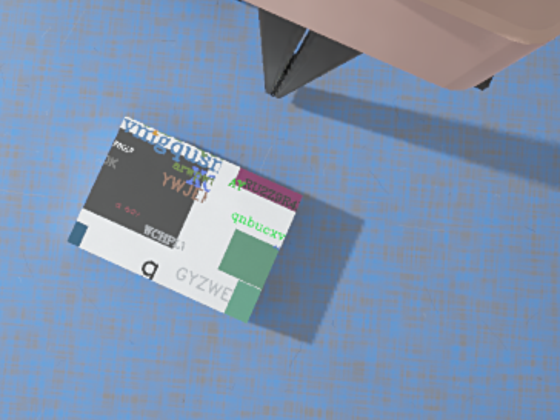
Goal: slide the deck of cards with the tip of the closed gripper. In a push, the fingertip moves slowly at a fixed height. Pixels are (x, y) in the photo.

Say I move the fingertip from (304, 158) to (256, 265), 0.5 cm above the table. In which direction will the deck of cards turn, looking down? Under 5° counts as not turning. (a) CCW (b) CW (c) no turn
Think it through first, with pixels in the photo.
In the photo, it goes mostly down.
The center of mass is at (185, 219).
The push's line passes right of the center of mass.
Pushing down, right of the center of mass, turns it clockwise.
Answer: b
